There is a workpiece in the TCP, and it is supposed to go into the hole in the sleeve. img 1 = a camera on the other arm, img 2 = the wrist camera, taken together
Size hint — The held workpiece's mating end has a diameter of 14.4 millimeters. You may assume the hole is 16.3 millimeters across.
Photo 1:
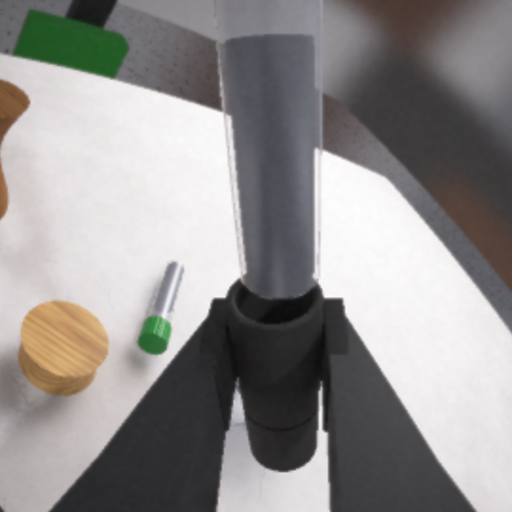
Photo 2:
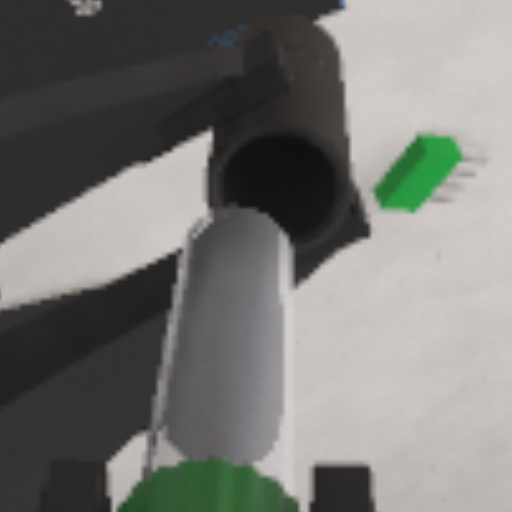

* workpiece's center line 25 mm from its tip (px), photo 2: (228, 345)
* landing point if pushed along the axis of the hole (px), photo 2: (240, 222)
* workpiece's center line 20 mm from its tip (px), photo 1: (275, 174)
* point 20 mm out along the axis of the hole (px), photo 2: (275, 254)
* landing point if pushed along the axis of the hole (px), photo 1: (282, 317)
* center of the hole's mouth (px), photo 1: (274, 294)
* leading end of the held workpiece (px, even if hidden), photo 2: (237, 252)
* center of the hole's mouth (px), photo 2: (278, 190)
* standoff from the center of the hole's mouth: 9.7 mm
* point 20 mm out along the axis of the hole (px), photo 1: (270, 208)
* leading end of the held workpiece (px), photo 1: (280, 277)

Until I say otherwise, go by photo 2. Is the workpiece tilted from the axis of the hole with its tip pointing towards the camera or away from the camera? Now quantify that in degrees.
1° away

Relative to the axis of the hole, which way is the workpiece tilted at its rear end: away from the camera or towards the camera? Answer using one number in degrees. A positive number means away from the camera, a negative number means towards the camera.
-1

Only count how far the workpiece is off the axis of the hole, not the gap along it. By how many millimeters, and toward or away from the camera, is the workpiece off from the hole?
5.3 mm away from the camera.

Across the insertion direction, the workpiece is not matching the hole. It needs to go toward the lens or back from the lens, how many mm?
Toward the lens, 5.3 mm.

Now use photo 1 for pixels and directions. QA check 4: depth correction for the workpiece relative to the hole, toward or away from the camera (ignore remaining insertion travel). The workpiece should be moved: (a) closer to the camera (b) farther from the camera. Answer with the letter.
b

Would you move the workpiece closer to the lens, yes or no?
No

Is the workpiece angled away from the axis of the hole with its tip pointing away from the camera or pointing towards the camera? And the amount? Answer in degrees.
1° towards

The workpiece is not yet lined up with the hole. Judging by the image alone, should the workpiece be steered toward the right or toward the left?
Toward the left

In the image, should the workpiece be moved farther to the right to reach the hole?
No
